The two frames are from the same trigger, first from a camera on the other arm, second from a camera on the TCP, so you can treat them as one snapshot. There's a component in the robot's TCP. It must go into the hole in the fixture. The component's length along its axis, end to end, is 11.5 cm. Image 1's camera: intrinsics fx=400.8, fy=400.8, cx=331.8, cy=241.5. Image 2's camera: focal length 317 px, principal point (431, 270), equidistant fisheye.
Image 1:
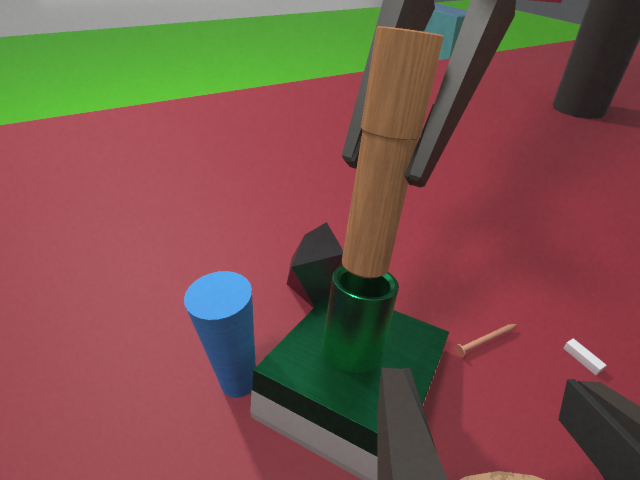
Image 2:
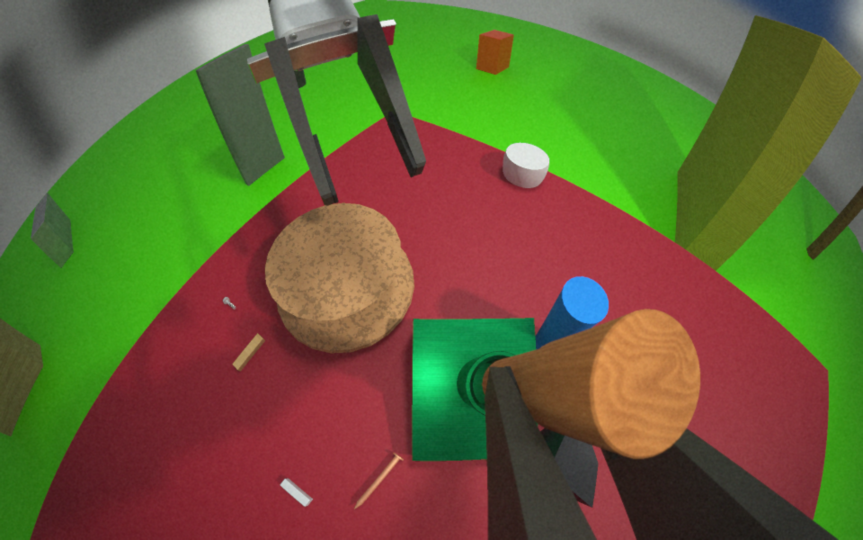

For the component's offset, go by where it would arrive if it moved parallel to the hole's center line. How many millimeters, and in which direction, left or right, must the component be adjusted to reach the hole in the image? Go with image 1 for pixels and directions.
2.0 mm, right

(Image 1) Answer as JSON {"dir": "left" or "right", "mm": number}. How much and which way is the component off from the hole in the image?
{"dir": "left", "mm": 2.0}
